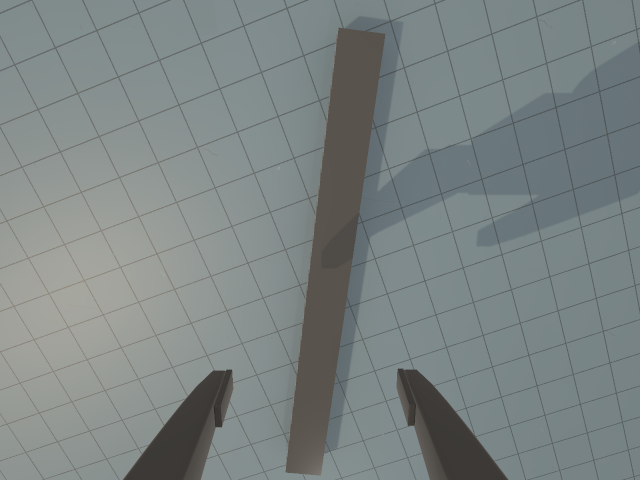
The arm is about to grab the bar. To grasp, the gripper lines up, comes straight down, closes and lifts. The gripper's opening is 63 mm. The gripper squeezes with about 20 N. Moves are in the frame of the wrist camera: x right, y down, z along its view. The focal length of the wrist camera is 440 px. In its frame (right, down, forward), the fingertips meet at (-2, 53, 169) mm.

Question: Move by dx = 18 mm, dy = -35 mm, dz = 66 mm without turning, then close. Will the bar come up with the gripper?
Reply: Yes.
